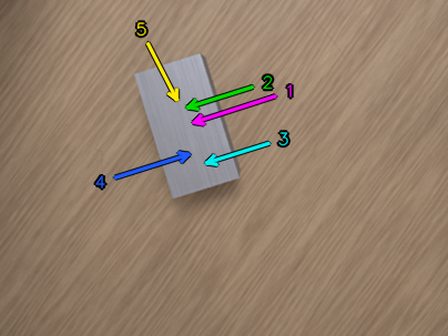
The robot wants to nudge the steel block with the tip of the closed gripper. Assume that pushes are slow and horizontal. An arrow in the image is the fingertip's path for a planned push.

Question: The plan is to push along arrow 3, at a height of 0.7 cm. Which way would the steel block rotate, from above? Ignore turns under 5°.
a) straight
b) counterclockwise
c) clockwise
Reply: c
